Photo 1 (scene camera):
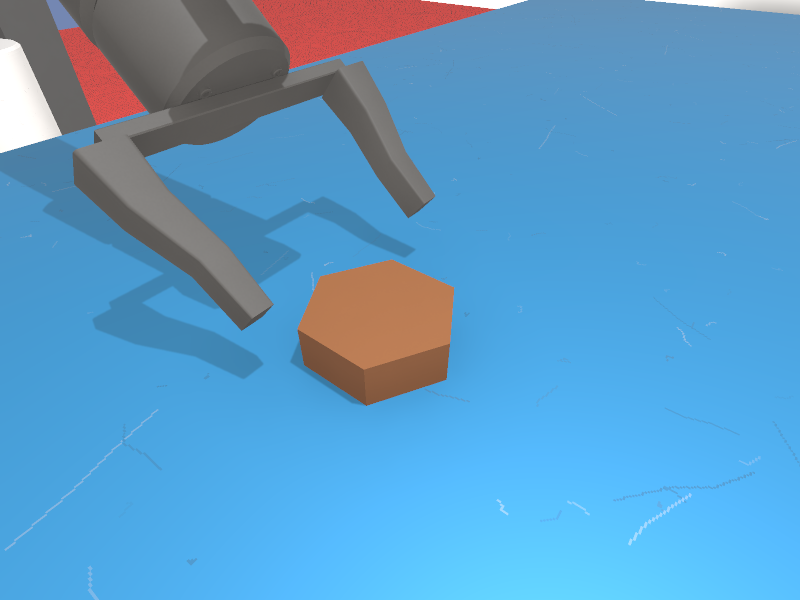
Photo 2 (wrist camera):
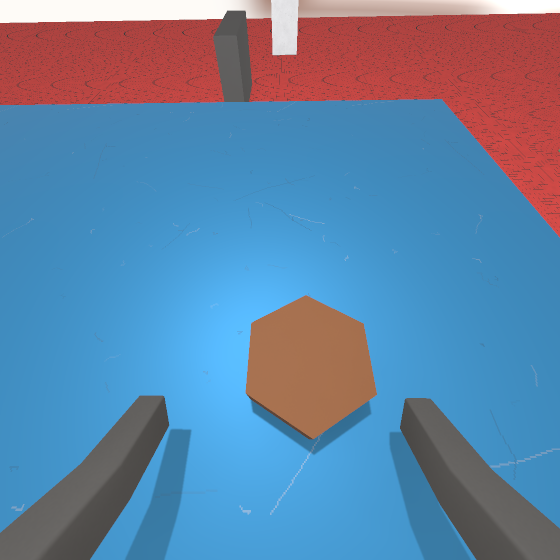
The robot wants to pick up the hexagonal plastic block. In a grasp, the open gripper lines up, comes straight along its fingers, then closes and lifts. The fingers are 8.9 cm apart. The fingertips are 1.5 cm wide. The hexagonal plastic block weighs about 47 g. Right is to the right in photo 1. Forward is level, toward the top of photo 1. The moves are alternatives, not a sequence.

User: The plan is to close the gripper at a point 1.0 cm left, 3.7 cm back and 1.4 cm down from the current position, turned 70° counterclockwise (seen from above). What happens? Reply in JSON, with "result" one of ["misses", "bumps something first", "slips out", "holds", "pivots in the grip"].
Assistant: {"result": "slips out"}

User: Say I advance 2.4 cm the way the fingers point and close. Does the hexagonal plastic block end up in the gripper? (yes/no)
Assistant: yes

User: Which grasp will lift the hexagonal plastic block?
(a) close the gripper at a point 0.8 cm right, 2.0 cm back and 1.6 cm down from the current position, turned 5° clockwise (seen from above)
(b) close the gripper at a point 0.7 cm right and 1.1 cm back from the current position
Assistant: (a)

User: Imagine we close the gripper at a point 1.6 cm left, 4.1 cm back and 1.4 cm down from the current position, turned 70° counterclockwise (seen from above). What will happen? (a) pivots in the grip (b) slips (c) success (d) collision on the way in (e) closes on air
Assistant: b

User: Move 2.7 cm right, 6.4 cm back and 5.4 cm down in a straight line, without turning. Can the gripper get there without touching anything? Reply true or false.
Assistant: false

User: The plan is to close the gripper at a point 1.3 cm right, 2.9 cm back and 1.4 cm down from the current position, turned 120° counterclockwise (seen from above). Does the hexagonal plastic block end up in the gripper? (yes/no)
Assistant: yes

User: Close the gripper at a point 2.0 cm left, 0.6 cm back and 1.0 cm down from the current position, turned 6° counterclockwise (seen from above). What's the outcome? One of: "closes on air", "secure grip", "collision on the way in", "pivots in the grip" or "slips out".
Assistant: closes on air

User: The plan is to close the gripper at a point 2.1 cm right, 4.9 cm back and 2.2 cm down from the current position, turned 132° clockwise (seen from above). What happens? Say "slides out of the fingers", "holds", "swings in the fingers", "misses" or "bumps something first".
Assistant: bumps something first

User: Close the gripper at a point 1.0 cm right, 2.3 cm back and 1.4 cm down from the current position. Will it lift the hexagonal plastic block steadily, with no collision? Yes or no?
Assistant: Yes

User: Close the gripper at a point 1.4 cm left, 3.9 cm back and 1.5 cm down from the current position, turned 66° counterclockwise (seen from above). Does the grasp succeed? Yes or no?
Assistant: No

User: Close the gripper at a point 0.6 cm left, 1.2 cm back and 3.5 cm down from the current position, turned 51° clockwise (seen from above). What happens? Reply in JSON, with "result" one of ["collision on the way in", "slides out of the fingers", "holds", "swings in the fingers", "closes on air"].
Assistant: {"result": "collision on the way in"}

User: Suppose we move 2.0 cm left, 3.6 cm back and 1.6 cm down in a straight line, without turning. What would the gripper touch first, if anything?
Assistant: The hexagonal plastic block

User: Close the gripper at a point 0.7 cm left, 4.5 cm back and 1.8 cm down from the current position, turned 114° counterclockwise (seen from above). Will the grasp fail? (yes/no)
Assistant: yes
